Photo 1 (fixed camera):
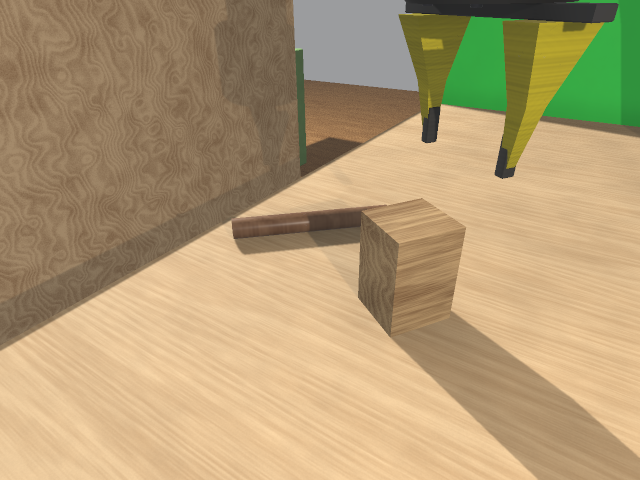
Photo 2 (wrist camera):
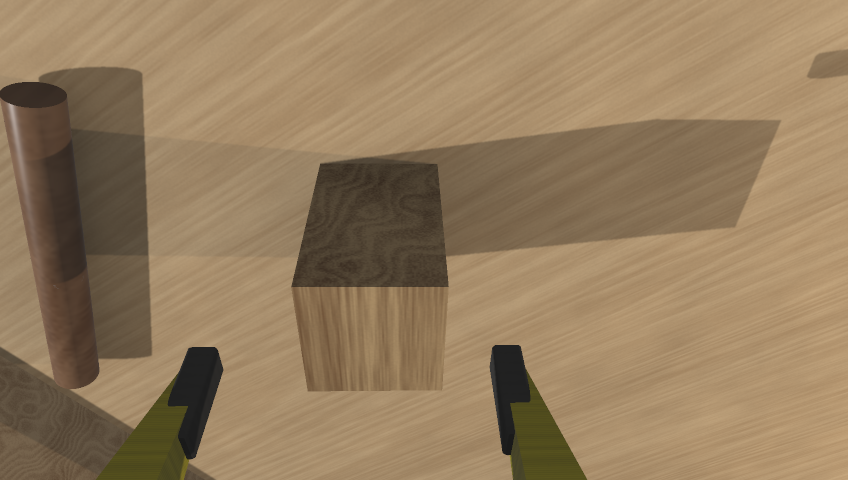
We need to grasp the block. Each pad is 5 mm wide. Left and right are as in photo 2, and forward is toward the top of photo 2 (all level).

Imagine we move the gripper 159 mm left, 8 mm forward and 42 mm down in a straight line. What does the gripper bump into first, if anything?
Nothing
